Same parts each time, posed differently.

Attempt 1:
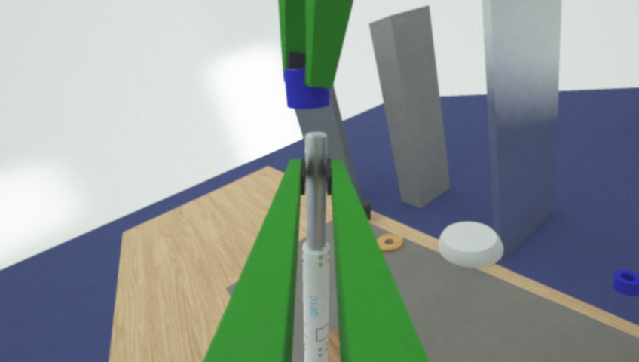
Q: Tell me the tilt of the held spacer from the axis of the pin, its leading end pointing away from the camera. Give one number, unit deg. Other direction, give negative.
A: +3

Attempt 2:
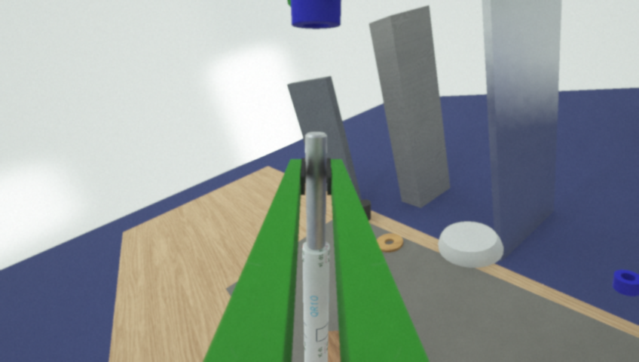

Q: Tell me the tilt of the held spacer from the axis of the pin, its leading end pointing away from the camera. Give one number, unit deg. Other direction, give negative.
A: 0

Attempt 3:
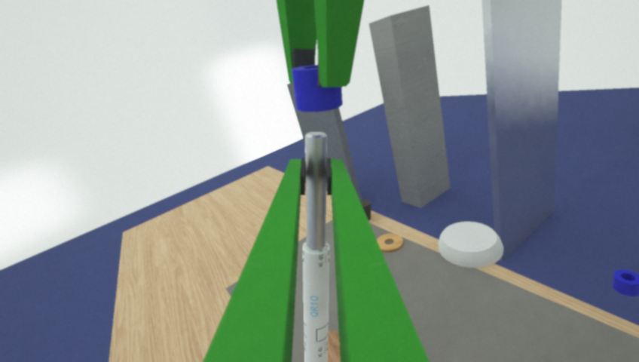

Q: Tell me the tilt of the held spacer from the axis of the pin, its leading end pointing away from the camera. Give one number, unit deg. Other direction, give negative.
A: +6

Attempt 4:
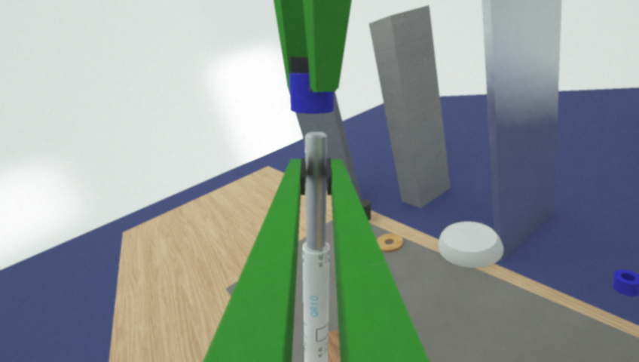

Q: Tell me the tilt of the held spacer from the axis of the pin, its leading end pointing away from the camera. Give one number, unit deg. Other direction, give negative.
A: +1
